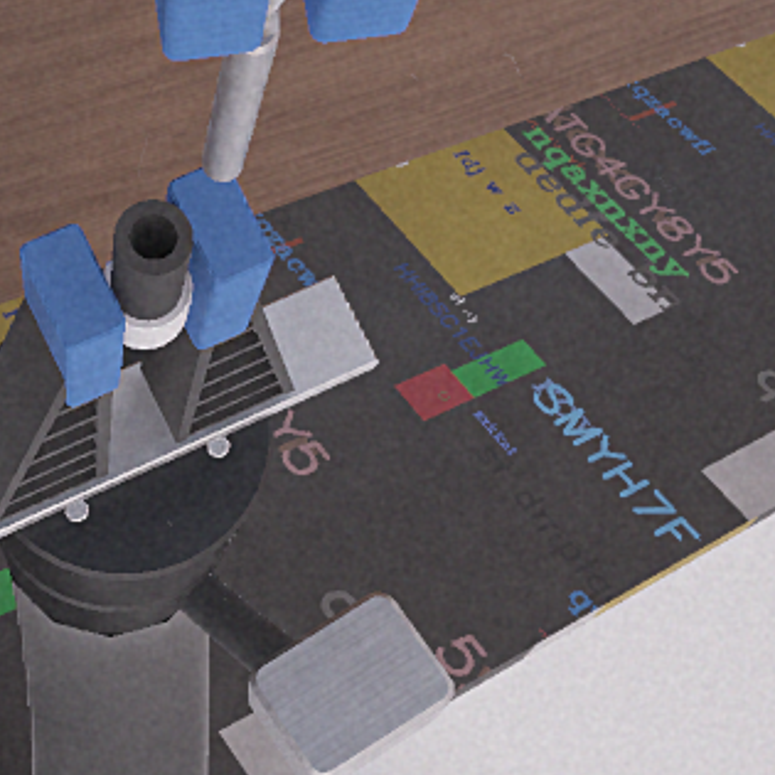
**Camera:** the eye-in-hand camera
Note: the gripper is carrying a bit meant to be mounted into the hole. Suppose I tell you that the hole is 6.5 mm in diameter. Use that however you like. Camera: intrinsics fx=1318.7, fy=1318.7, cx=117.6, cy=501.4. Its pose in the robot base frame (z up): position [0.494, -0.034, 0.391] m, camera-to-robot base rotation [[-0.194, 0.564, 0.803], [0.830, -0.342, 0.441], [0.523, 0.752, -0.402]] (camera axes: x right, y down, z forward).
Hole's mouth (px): (153, 237)
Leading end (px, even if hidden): (221, 164)
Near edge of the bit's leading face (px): (218, 179)
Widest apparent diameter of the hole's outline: 48 px
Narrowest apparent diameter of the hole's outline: 45 px
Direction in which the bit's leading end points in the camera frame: [-0.03, 0.18, 0.98]
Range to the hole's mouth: 18.2 cm
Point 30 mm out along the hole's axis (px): (168, 136)
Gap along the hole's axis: 10 mm
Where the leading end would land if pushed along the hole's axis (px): (214, 194)
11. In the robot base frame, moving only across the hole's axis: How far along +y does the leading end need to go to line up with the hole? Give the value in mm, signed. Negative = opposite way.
-10
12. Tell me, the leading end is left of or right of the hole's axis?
Right
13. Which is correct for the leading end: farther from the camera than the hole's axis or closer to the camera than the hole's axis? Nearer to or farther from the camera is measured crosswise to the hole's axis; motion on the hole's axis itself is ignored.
Farther
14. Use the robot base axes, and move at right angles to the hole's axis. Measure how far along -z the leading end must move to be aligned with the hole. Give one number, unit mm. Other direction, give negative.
-1
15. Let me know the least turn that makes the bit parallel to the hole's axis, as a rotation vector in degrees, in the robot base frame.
[0, 0, 0]
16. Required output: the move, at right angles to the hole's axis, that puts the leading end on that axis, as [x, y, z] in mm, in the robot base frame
[3.9, -9.5, 0.8]
